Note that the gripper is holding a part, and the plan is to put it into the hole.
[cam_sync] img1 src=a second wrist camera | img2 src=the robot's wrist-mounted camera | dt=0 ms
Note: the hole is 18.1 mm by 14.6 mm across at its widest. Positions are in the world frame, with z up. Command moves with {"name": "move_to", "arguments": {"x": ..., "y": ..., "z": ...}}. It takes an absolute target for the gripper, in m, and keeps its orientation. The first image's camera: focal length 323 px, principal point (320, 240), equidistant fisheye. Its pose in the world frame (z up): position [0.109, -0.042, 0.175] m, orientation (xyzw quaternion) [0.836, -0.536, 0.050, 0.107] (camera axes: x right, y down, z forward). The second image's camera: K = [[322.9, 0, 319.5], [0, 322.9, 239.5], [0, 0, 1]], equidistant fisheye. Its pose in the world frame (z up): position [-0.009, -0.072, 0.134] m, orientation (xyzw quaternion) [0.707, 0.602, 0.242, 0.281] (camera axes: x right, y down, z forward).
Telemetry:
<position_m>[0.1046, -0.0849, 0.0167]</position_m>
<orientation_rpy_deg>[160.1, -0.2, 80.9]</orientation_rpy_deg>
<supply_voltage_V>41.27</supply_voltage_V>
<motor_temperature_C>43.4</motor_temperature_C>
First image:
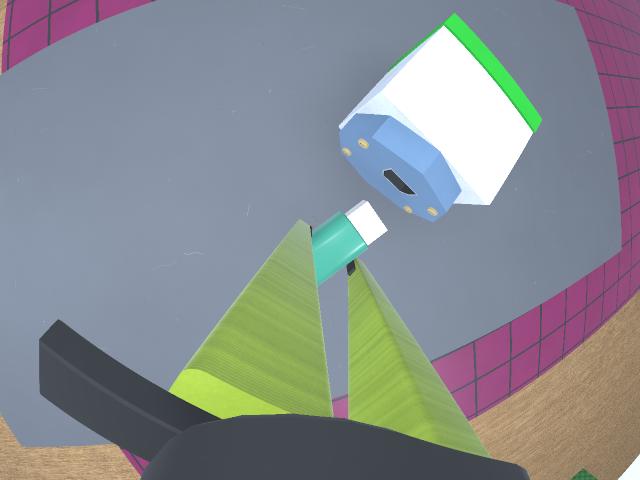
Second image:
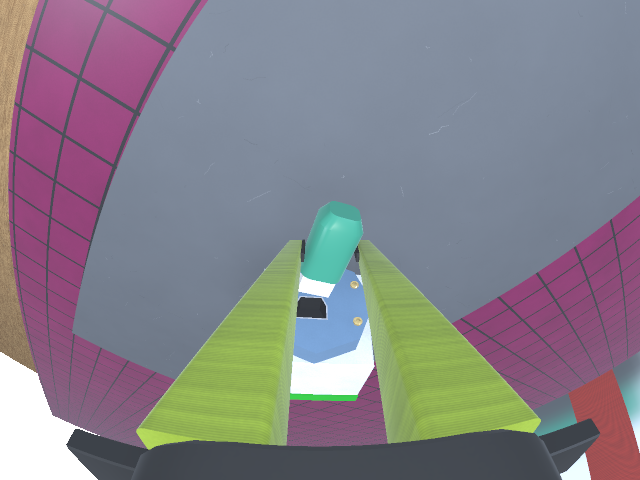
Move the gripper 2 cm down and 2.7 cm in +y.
{"name": "move_to", "arguments": {"x": 0.1046, "y": -0.0579, "z": -0.0033}}
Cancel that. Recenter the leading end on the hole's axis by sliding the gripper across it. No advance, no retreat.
{"name": "move_to", "arguments": {"x": 0.1048, "y": -0.0842, "z": 0.0173}}
